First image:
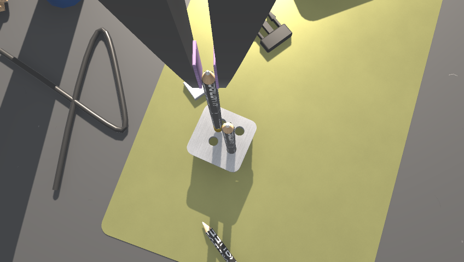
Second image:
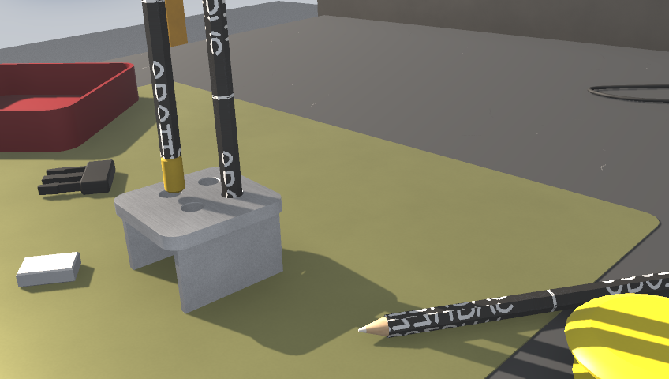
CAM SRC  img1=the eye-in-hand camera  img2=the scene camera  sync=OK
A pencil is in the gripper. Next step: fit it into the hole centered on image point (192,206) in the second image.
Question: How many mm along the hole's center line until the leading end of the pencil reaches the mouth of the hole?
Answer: 3 mm

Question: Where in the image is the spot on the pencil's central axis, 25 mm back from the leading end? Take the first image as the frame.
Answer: [217, 122]

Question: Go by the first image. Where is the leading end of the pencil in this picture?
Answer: [218, 128]

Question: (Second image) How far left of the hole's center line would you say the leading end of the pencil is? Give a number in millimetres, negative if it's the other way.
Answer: 6

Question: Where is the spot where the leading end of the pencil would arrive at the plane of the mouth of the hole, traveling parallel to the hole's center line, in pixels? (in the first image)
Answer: [218, 128]

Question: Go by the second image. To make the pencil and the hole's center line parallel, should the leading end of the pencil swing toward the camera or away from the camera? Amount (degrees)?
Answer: Away, 1.1 degrees

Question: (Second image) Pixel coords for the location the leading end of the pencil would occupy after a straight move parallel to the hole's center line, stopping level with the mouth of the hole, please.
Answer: [176, 197]

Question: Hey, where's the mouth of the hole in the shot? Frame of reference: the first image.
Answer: [213, 141]

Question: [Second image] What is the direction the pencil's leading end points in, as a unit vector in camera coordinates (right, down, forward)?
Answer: [0.02, 0.93, 0.38]

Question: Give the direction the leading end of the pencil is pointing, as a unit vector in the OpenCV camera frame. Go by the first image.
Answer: [0.00, 0.17, 0.98]

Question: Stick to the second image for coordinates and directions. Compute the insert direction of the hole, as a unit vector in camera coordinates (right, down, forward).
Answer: [0.03, 0.92, 0.40]

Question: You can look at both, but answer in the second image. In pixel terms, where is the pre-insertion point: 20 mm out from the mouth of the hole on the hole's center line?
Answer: [186, 158]

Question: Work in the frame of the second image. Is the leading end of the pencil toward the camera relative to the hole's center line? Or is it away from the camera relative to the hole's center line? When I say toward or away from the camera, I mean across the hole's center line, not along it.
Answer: Away

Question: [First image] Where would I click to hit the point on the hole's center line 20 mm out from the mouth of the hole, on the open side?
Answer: [211, 137]

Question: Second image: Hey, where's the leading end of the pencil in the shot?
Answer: [175, 190]

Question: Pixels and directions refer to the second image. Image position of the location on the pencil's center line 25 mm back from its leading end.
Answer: [168, 130]
